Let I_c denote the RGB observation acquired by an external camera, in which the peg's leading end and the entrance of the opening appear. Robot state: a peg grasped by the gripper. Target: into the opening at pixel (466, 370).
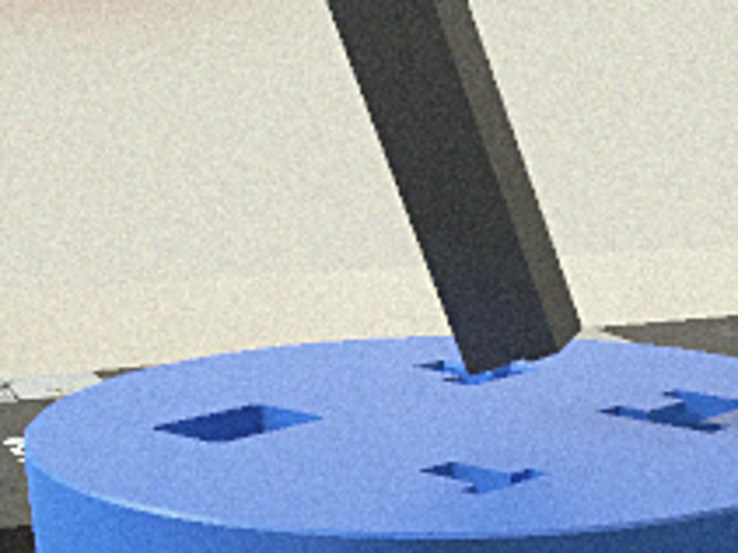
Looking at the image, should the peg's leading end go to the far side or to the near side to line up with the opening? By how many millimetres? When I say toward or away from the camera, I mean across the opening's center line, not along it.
Can't tell exactly from this view: probably between 33.0 mm to the far side and 45.0 mm to the far side. A closer look or another angle would help.
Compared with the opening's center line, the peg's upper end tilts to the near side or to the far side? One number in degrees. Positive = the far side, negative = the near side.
+3.4
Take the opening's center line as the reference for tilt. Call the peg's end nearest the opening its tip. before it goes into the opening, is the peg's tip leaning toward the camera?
yes
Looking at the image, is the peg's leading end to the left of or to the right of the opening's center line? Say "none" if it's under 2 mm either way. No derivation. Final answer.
Right
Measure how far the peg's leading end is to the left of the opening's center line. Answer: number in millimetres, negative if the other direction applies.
-8.8
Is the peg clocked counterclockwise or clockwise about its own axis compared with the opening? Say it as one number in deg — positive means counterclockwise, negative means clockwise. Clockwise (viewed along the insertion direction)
+26.0
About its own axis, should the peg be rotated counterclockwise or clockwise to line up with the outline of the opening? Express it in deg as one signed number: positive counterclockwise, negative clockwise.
-26.0
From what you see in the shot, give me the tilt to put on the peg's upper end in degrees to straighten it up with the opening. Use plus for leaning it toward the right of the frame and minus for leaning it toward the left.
19.8°
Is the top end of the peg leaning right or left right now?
Left
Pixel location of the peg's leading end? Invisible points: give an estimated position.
[522, 357]
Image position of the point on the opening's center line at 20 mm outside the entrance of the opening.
[464, 249]
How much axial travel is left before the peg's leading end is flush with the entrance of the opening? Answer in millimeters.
9.9 mm
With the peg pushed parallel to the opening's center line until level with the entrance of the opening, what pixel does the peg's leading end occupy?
[522, 423]
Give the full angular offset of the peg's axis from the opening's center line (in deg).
20.1°
